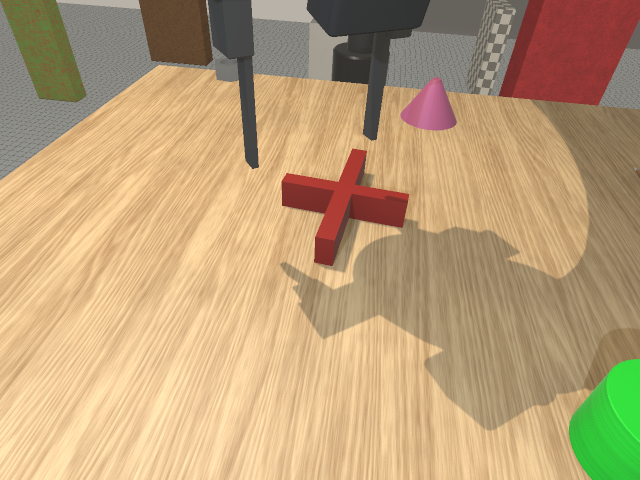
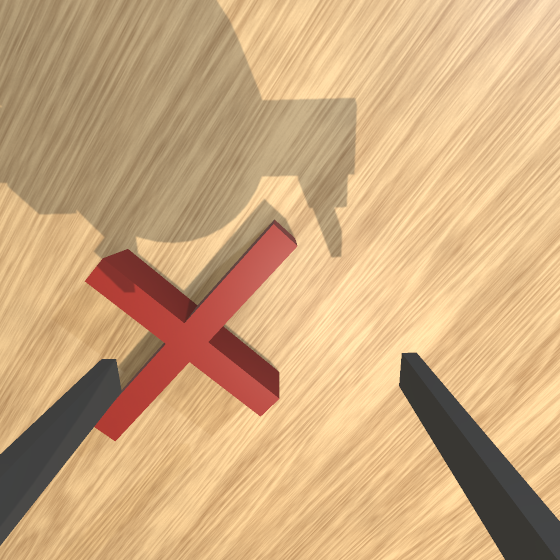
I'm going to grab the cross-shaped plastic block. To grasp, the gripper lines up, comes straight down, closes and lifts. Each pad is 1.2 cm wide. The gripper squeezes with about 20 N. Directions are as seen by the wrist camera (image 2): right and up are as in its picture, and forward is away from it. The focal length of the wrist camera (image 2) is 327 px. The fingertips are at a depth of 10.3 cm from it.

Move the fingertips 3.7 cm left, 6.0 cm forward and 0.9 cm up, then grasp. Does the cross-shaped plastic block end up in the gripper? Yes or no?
Yes

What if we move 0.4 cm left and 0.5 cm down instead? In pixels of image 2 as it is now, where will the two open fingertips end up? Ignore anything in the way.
(106, 390) and (386, 384)

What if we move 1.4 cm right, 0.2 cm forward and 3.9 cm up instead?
(166, 250) and (441, 244)

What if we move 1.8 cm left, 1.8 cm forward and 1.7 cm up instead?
(95, 315) and (332, 309)

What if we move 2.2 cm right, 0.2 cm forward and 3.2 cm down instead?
(190, 472) and (465, 467)

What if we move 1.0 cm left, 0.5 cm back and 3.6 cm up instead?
(77, 259) and (372, 252)

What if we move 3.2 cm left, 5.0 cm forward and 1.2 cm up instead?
(103, 319) and (291, 314)

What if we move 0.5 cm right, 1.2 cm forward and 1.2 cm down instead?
(152, 400) and (402, 394)

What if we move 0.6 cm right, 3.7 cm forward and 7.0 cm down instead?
(175, 513) and (381, 509)
